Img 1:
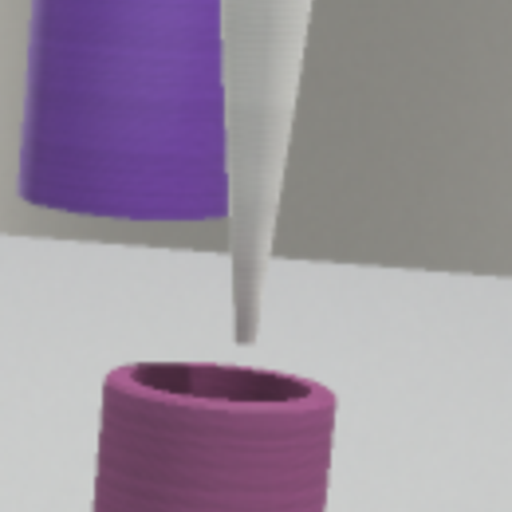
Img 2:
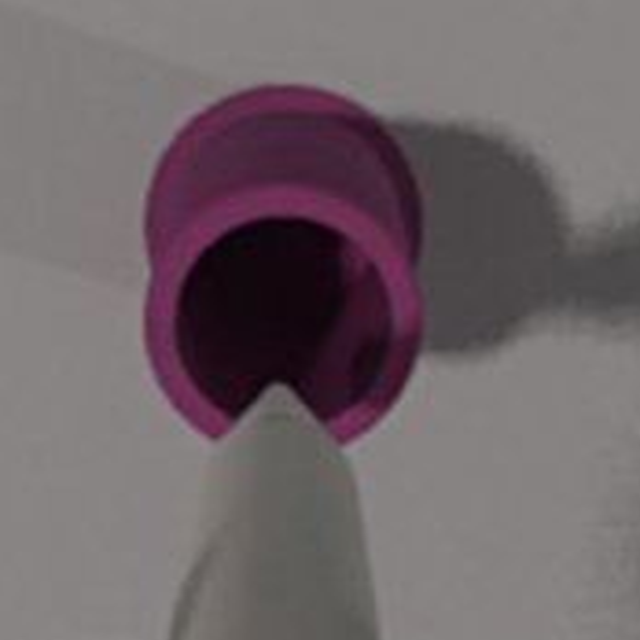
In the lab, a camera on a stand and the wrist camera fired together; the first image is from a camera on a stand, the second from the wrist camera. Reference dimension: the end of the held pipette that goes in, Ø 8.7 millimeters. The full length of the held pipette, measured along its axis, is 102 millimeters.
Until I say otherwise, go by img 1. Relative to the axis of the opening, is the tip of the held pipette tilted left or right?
Right
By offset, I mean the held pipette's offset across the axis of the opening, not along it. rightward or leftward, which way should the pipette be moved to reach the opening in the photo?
leftward
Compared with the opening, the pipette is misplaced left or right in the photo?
Right
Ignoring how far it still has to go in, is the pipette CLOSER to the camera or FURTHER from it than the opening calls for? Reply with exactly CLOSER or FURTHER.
FURTHER
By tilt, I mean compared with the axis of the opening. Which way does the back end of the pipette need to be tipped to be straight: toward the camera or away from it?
The back end needs to be tipped away from the camera.
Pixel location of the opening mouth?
[220, 382]
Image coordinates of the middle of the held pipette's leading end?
[245, 342]
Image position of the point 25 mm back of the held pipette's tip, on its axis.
[262, 51]
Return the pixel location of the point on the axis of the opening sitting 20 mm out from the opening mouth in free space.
[242, 146]
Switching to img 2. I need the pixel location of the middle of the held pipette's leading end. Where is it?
[278, 396]
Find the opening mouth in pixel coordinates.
[283, 323]
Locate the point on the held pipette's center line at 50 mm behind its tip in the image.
[276, 556]
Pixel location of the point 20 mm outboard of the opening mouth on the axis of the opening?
[283, 397]
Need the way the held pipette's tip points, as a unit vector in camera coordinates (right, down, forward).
[-0.01, 0.03, 1.00]
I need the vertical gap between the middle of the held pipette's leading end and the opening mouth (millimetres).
3.0 mm
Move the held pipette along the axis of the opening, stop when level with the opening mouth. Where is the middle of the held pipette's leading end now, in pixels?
[278, 385]
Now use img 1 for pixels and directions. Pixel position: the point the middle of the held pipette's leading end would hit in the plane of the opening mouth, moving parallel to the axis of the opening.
[242, 376]
